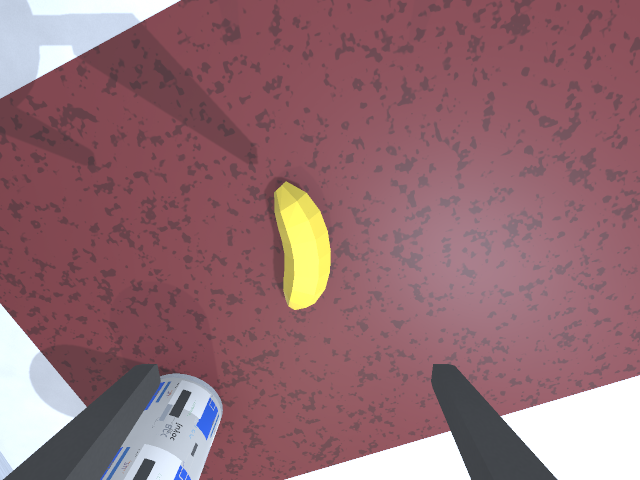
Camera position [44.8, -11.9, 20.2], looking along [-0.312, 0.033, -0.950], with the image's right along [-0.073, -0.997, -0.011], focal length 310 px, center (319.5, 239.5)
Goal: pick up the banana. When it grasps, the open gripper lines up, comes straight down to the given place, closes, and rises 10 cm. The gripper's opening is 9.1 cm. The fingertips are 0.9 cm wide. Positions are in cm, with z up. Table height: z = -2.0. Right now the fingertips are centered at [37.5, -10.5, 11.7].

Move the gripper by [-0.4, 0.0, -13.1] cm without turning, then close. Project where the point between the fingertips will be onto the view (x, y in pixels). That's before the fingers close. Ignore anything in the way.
[311, 249]

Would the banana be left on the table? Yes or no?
No
